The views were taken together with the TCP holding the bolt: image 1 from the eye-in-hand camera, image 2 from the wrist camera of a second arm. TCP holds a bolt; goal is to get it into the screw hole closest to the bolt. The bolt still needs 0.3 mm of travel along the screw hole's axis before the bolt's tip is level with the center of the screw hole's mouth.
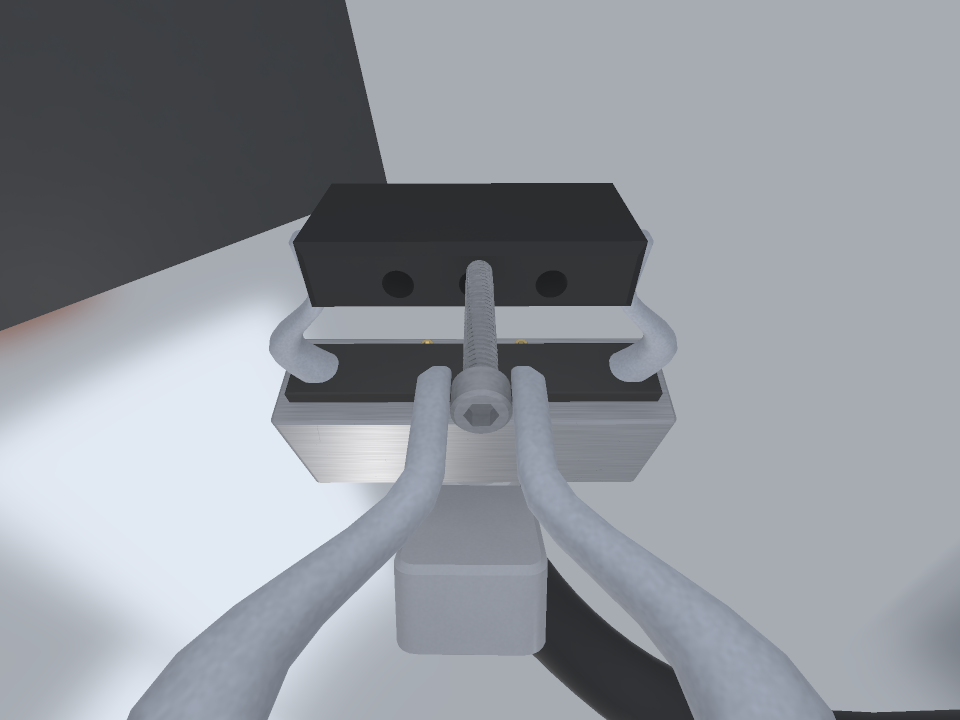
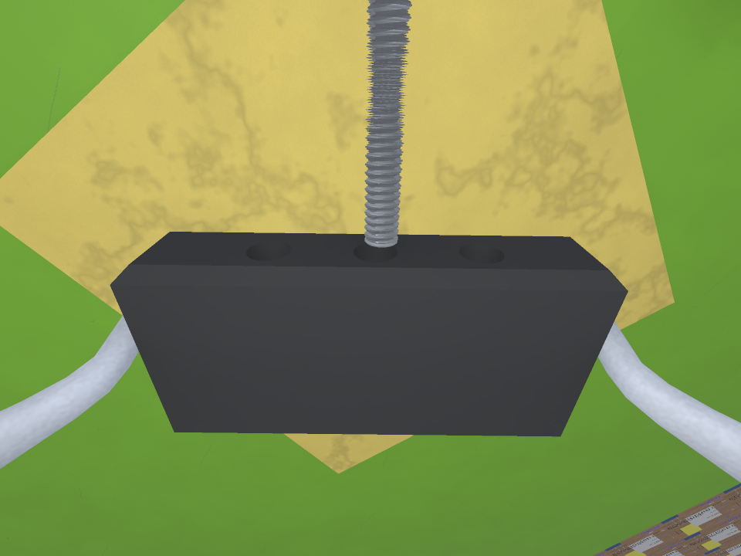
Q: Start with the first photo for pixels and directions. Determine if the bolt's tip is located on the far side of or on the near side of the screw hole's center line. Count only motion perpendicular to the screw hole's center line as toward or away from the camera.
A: Near side

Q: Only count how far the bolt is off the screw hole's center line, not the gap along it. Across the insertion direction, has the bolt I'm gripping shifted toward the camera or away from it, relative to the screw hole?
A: It has shifted toward the camera.

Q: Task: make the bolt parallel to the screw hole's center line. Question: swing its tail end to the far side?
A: Yes

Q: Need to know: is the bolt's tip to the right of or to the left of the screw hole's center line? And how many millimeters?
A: Right, 1.0 mm
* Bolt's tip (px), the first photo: (479, 271)
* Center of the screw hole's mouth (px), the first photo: (474, 284)
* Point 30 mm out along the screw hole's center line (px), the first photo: (473, 373)
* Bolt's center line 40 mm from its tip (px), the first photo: (481, 394)
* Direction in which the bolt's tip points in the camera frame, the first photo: [-0.01, -0.63, 0.78]
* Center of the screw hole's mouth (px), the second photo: (375, 251)
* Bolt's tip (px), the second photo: (381, 241)
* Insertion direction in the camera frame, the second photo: [-0.01, 0.86, 0.51]
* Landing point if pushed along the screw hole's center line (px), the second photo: (381, 242)
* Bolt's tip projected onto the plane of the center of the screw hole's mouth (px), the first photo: (479, 270)
